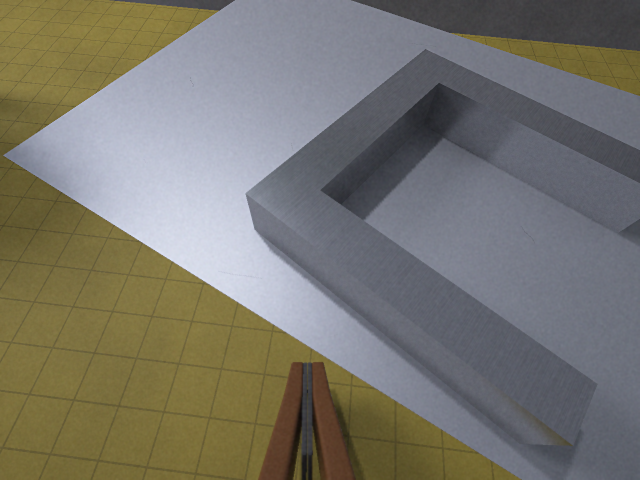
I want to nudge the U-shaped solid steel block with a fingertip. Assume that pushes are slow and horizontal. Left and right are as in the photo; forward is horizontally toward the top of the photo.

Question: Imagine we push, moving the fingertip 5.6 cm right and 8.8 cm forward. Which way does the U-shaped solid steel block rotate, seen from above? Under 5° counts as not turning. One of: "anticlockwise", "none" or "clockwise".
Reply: none

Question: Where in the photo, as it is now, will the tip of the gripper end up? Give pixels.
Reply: [413, 204]
